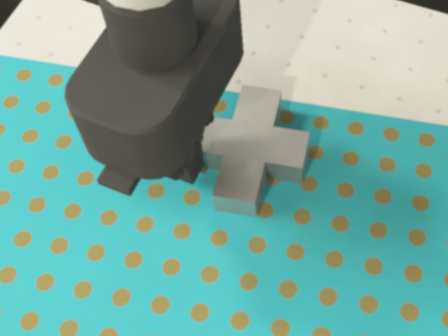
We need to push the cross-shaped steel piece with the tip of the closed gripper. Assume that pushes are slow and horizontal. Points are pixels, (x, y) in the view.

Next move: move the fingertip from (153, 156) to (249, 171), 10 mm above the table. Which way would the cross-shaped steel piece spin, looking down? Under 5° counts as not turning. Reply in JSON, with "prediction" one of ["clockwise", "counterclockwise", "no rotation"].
{"prediction": "counterclockwise"}
